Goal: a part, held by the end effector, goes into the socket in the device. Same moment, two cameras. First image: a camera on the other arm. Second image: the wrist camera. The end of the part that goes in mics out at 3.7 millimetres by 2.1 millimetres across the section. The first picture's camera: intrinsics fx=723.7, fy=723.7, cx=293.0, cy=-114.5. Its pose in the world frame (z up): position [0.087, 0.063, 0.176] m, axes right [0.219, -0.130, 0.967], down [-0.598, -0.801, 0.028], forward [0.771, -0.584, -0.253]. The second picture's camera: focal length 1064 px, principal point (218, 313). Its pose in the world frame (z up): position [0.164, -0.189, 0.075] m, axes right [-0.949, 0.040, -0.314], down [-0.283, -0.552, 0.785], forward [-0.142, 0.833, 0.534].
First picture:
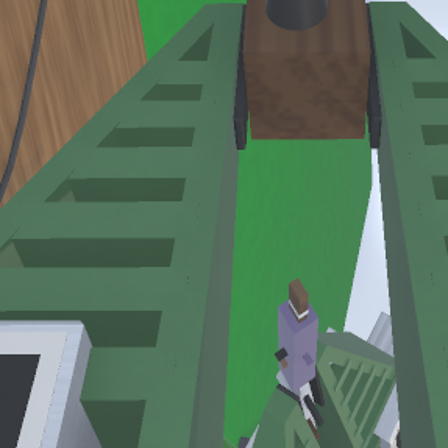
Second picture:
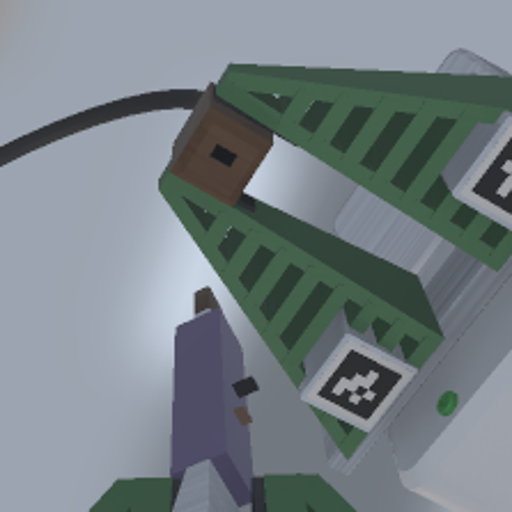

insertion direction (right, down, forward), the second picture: [0.00, -0.46, 0.89]
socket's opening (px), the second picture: (223, 155)

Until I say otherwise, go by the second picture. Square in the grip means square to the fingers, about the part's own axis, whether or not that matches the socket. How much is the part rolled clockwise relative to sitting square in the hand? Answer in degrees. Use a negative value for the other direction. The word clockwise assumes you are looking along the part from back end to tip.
-25
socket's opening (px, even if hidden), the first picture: (298, 102)

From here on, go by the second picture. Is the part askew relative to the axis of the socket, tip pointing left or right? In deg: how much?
left, 1°

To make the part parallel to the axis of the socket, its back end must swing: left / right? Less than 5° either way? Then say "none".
none
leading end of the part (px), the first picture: (298, 288)
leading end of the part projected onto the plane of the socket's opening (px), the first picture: (291, 84)
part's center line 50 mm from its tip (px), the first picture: (296, 389)
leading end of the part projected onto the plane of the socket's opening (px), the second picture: (212, 143)

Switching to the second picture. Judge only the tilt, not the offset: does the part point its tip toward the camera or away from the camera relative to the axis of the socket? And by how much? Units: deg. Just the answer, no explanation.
away, 1°
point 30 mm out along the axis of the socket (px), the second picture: (223, 220)

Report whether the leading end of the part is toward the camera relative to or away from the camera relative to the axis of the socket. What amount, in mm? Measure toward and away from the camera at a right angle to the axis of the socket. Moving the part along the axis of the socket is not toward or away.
toward, 2.3 mm
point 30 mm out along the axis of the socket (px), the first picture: (301, 217)
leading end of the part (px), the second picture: (208, 300)

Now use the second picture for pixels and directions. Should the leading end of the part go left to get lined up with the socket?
no

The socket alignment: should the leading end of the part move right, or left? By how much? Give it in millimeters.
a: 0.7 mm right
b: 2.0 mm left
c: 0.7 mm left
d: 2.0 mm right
d

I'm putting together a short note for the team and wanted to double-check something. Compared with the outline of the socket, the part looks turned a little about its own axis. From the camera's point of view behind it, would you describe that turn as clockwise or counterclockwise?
Clockwise

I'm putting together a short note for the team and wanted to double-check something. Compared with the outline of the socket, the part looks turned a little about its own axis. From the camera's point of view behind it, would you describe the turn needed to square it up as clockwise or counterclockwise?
Counterclockwise
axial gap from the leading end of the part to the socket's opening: 61.5 mm
